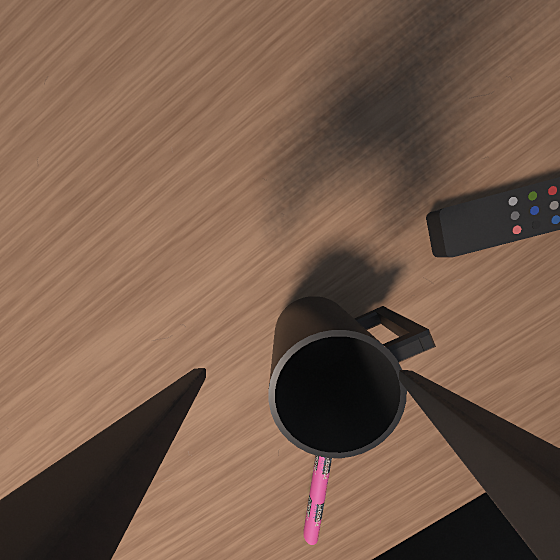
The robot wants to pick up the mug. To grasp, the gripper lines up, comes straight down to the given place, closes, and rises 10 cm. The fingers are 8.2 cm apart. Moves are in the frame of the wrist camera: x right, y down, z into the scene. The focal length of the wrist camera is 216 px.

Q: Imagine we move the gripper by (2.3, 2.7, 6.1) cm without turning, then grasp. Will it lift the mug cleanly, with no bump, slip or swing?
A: Yes

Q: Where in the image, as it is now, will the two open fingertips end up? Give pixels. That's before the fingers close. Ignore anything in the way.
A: (267, 374) and (383, 375)

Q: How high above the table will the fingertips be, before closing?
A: 5.9 cm

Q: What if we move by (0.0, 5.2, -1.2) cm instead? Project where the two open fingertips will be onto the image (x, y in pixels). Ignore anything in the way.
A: (194, 527) and (417, 531)

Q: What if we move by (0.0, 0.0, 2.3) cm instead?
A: (220, 354) and (375, 355)

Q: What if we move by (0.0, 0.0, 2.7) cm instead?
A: (222, 351) and (371, 353)

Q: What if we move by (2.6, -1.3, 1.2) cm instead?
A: (268, 335) and (440, 336)

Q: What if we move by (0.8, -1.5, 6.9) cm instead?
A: (247, 313) and (357, 313)

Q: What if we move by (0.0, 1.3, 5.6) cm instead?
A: (233, 357) and (354, 358)
